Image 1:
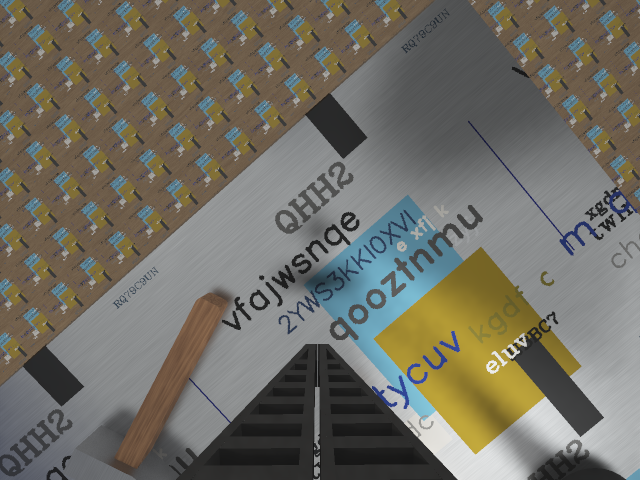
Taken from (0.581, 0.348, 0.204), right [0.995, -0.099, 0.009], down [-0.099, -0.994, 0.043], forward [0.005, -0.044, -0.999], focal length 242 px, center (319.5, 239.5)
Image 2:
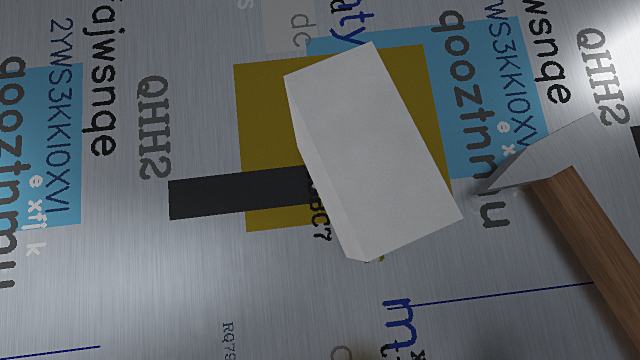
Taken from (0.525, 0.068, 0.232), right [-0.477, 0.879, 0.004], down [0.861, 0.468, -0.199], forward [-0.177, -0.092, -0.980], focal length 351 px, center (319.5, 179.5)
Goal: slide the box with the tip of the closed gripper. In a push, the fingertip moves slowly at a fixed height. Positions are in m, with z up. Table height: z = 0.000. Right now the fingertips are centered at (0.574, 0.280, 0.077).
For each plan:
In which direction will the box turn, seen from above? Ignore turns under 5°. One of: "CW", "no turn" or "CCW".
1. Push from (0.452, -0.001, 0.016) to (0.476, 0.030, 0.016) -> CCW
